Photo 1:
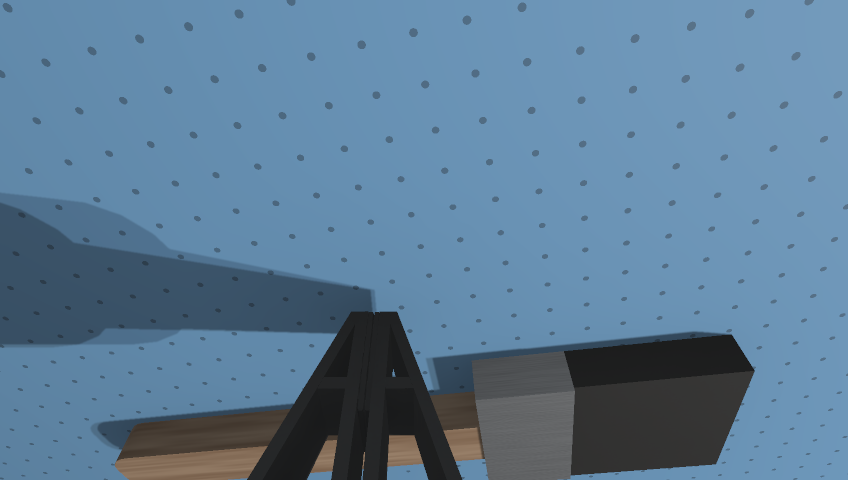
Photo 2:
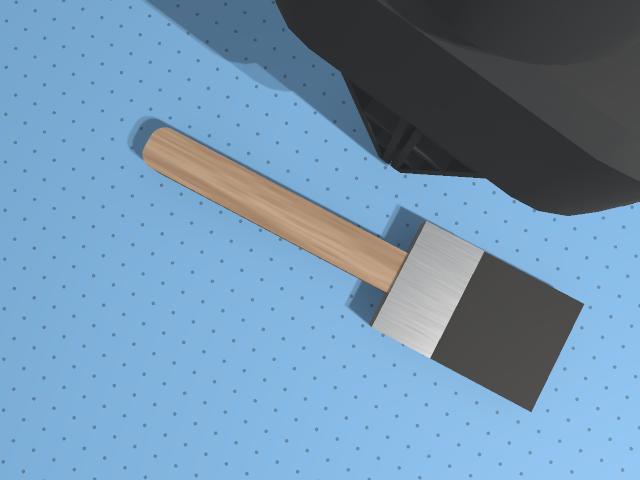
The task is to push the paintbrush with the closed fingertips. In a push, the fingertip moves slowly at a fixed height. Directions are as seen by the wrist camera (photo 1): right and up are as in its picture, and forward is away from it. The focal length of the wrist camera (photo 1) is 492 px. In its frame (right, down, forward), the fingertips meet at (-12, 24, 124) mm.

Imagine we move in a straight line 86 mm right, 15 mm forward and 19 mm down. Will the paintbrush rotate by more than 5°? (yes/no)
yes

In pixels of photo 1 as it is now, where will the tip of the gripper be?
(686, 391)

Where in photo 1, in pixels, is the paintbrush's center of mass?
(474, 426)

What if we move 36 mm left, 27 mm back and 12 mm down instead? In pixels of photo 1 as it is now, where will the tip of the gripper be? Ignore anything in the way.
(178, 421)
